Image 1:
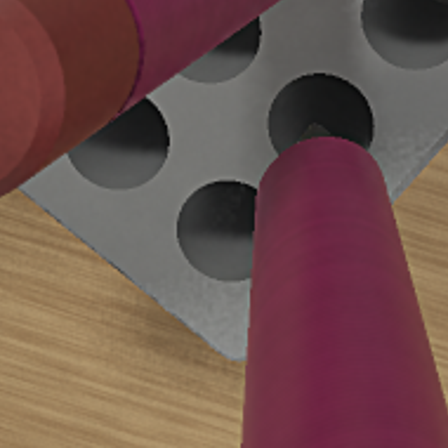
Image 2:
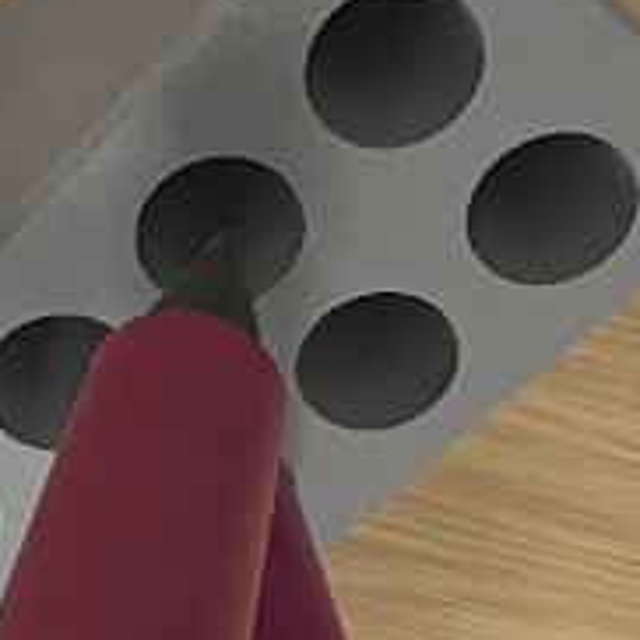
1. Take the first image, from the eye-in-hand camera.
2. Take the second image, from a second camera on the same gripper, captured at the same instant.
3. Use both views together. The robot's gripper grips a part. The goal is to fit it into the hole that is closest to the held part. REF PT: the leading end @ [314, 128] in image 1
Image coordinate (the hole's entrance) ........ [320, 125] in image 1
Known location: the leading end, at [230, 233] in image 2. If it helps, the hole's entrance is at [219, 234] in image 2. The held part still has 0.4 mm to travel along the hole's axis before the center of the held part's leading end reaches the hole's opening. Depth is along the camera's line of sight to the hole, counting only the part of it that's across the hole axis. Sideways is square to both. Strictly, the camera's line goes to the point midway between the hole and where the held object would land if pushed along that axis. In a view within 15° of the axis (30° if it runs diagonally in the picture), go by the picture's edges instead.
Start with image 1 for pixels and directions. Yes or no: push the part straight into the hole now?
No. Tilt the part's tail end 16 deg left, pivoting on its leading end. Move the part 0.8 mm right. Then guide it straight in.
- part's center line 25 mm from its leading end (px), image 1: [321, 191]
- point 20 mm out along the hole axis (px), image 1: [280, 178]
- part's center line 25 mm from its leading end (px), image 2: [190, 380]
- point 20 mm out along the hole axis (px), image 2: [261, 349]
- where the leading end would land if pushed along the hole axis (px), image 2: [229, 231]
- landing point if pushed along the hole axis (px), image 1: [315, 127]
